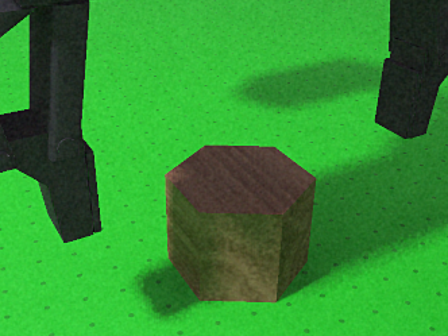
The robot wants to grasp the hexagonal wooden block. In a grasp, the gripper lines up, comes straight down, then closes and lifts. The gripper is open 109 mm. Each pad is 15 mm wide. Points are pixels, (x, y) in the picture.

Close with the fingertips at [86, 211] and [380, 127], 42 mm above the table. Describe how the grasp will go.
The fingers miss it, and close on air.
